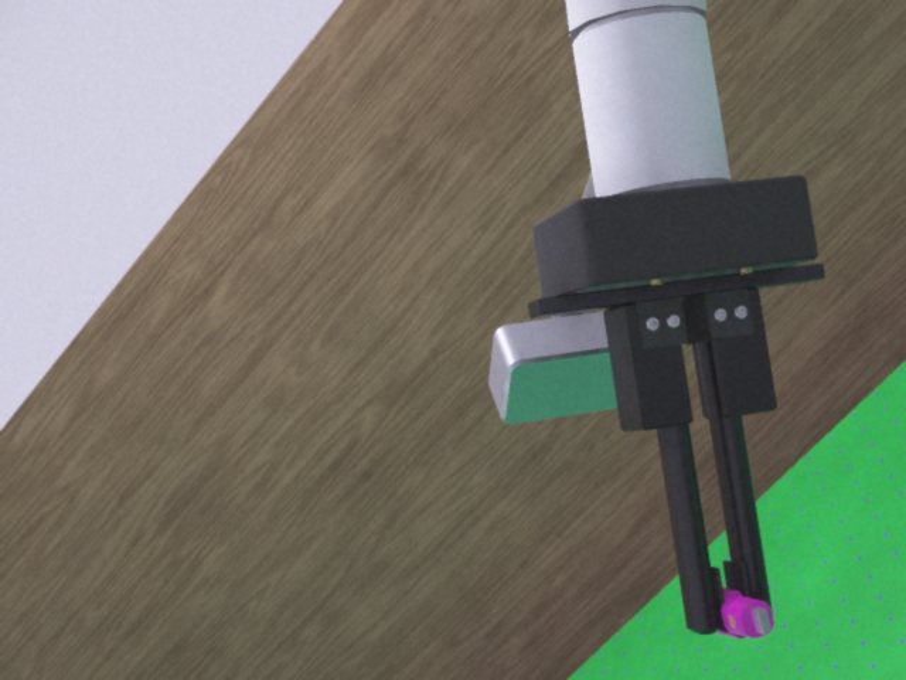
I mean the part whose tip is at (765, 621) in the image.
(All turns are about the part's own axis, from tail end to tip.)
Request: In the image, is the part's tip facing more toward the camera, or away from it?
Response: Toward
